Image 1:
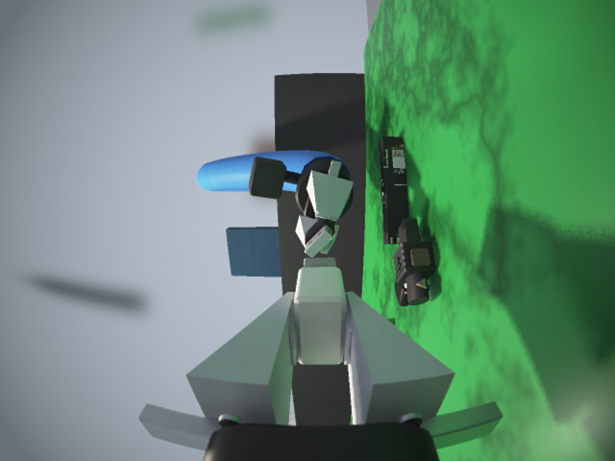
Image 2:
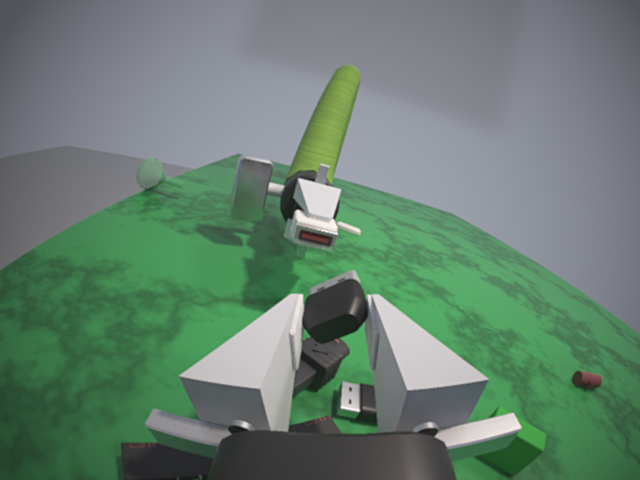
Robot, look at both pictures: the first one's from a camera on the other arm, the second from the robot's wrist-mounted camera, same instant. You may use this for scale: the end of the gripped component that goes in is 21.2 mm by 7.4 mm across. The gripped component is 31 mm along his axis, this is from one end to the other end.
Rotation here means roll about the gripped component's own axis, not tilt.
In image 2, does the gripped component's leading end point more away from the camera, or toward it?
Away

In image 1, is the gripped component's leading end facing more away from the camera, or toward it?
Toward

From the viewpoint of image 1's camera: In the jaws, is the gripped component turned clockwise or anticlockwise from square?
Clockwise

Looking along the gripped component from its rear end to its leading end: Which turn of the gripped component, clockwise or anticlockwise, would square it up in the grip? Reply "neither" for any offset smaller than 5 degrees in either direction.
Clockwise
